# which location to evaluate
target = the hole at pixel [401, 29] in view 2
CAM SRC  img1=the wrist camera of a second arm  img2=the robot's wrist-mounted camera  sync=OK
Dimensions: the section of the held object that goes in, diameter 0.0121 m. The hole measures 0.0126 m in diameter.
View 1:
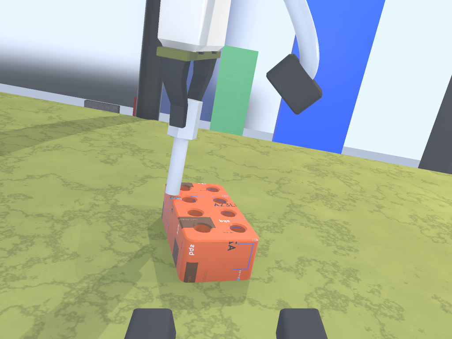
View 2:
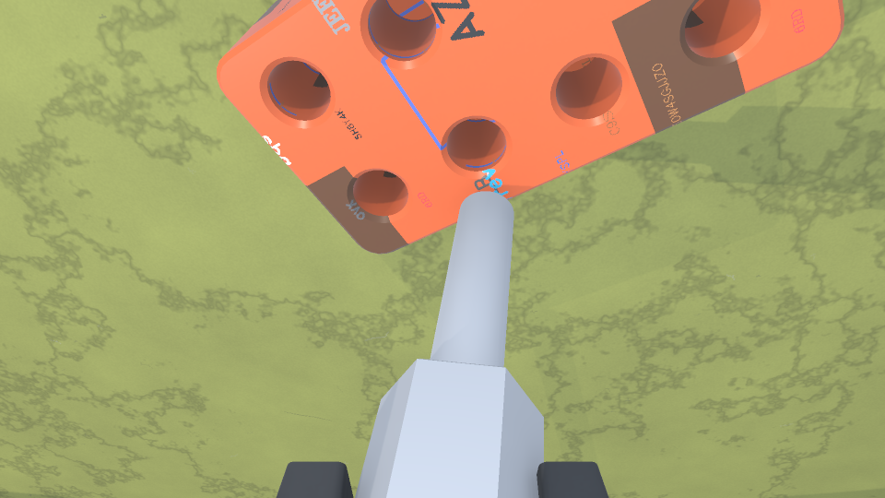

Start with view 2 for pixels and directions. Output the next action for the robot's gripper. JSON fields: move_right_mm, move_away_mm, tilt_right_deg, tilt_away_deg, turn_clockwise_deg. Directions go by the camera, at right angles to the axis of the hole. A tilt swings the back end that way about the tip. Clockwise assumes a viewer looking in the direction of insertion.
{"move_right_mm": -20.0, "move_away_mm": -37.6, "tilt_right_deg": 5, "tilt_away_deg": 0, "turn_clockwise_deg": 0}
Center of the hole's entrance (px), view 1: (219, 200)
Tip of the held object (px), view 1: (172, 193)
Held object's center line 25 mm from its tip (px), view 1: (177, 165)
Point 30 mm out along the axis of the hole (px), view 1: (225, 168)
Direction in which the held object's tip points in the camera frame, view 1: [-0.19, 0.95, 0.23]
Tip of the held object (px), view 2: (486, 213)
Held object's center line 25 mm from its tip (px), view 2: (476, 292)
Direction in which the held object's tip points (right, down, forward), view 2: [0.14, -0.64, 0.76]
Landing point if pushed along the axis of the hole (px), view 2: (486, 206)
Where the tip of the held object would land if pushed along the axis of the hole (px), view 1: (171, 195)
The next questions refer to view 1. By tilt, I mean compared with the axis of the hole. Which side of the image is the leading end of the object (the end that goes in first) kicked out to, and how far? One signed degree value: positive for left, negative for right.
2°
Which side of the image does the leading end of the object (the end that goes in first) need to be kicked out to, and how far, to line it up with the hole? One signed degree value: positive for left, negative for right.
-2°
